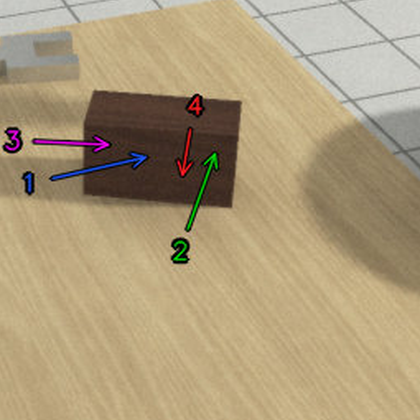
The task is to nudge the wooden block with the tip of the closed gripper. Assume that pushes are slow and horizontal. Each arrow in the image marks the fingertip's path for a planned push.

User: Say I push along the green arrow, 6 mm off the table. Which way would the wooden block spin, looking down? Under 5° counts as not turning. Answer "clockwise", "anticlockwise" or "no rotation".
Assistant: anticlockwise
